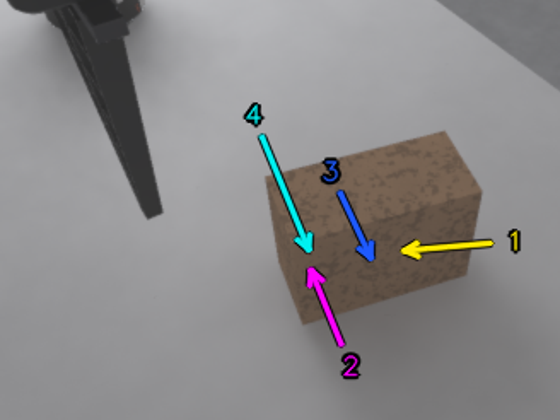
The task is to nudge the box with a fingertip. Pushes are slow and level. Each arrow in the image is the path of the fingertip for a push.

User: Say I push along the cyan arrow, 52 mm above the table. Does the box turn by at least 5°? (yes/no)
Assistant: yes
